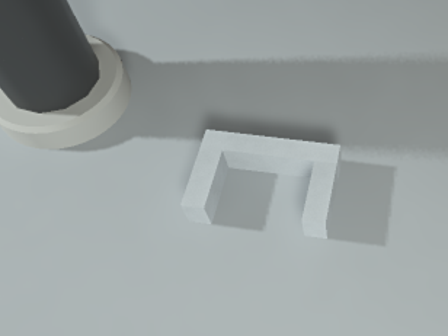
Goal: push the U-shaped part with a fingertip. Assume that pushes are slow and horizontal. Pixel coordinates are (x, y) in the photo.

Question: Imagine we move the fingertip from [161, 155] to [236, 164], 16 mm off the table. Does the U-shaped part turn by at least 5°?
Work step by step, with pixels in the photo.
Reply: In the photo, it goes mostly right.
The center of mass is at [268, 173]. Projected to the push's height, it's at [266, 168].
The push's line passes through the center of mass.
Pushing right, through the center of mass, slides it with almost no turn.
Answer: No
